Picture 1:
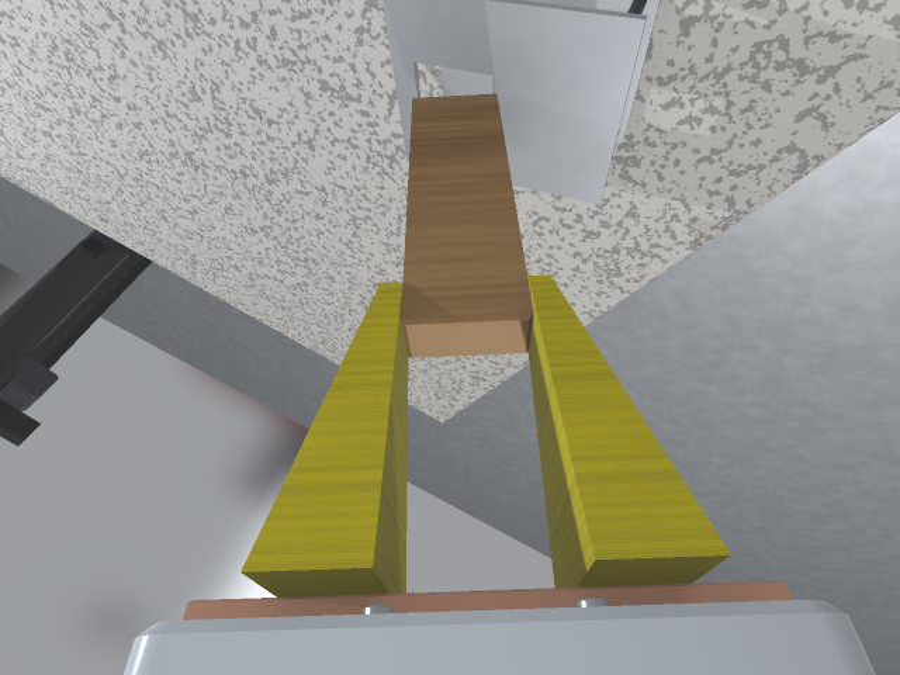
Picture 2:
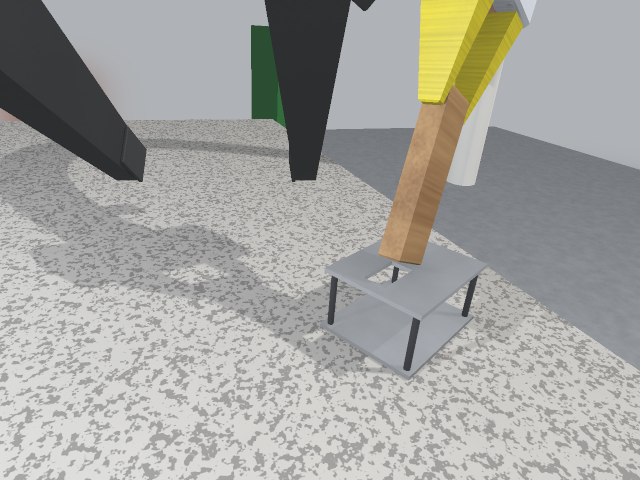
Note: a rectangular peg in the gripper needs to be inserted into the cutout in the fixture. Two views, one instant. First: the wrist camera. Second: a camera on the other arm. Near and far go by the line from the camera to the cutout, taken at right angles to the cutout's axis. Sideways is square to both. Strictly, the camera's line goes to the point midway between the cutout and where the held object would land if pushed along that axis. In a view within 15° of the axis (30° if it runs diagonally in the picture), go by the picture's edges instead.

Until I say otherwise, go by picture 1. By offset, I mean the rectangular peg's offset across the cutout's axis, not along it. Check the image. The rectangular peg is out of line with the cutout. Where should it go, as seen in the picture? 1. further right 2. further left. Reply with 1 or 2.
2

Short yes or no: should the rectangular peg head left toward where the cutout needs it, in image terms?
Yes

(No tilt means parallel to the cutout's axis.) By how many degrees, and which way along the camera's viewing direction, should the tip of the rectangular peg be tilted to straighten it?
18° toward the camera

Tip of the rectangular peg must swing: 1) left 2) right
2

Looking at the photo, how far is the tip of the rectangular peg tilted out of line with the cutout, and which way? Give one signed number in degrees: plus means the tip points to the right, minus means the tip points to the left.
-17°
